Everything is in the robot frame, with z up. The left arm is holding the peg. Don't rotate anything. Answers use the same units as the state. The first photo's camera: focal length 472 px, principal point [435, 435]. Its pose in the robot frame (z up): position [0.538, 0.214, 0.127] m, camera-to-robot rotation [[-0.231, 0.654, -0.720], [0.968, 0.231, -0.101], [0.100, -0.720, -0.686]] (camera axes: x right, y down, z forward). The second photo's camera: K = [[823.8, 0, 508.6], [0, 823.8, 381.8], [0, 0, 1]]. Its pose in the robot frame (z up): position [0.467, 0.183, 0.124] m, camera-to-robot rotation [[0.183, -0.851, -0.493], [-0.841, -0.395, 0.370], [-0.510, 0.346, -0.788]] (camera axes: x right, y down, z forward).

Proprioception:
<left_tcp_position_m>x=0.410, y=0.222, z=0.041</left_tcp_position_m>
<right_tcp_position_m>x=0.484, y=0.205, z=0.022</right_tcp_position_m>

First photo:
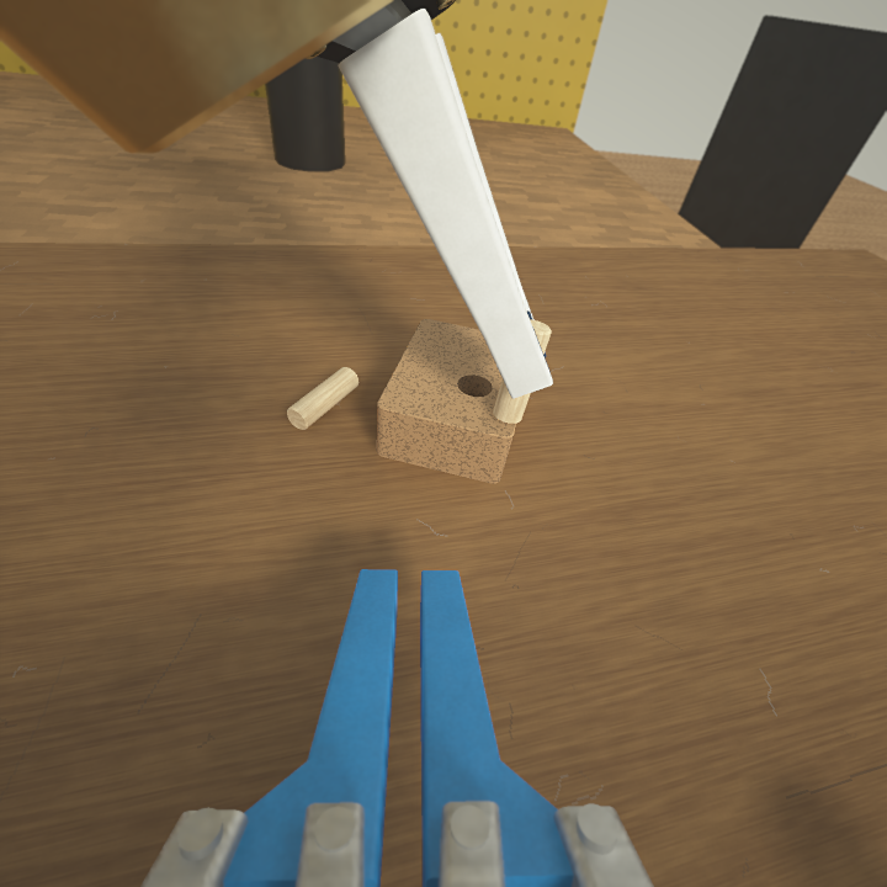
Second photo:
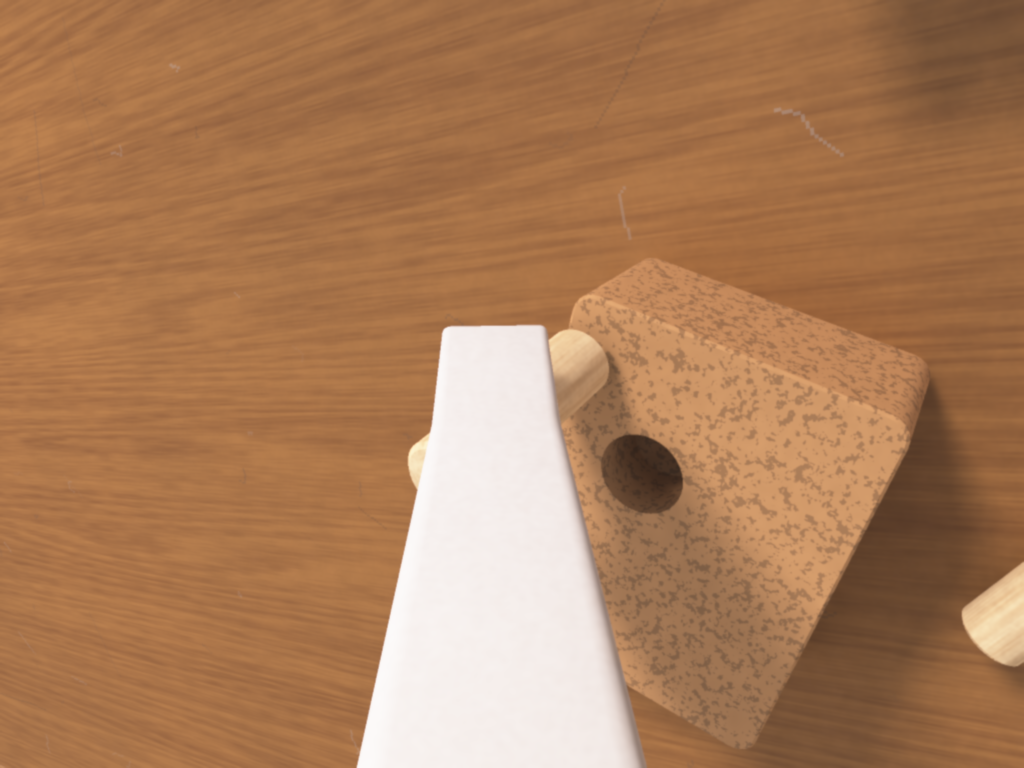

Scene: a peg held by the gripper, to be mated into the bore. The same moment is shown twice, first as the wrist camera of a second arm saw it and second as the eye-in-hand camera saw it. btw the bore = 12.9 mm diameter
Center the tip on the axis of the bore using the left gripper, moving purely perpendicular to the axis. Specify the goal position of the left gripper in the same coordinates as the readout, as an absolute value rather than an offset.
x=0.396, y=0.209, z=0.041
